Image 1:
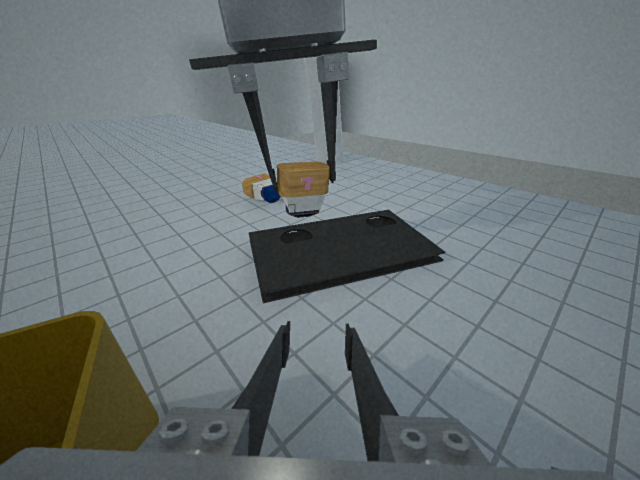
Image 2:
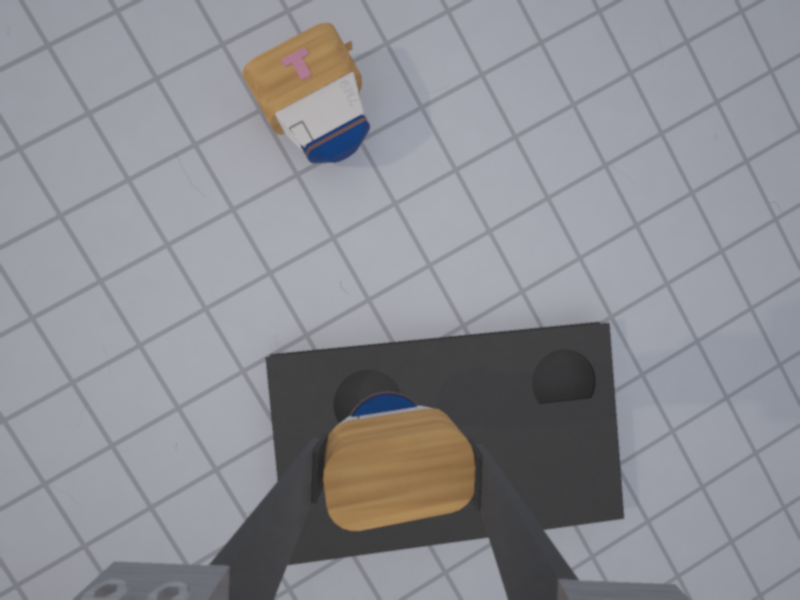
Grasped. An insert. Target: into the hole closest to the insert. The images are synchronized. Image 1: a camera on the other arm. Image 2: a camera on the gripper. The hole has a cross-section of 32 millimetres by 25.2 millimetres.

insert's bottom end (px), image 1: [302, 215]
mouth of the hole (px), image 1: [296, 236]
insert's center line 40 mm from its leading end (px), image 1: [303, 174]
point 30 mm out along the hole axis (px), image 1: [294, 209]
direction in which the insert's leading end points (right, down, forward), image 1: [-0.05, 0.87, 0.49]
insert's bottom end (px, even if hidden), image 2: [384, 426]
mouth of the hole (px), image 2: [368, 403]
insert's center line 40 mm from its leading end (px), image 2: [398, 469]
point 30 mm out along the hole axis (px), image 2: [368, 424]
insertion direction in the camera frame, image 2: [-0.08, -0.02, 1.00]
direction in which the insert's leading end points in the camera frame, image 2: [-0.14, -0.03, 0.99]
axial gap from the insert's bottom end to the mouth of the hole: 24.3 mm
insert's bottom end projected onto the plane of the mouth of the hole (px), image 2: [382, 409]
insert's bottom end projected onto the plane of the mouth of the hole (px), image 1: [303, 237]
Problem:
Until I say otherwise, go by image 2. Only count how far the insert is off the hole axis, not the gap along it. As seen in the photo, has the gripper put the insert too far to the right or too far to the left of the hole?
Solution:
It has put it too far to the right.
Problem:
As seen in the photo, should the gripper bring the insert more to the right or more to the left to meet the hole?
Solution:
It should bring it more to the left.
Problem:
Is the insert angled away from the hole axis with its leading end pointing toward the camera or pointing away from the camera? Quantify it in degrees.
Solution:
toward, 0.7 degrees
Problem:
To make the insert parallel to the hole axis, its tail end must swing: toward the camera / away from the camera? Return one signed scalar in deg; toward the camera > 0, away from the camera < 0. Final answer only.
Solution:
+0.7
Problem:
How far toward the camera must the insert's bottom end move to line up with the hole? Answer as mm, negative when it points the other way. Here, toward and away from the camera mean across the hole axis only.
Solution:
+3.4
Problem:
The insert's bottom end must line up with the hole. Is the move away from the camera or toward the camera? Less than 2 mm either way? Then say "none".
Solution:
toward
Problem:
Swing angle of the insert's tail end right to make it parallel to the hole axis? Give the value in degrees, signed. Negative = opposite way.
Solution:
-3.5
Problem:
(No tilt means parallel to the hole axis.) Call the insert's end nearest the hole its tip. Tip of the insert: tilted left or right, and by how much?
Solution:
Left by 3.5°
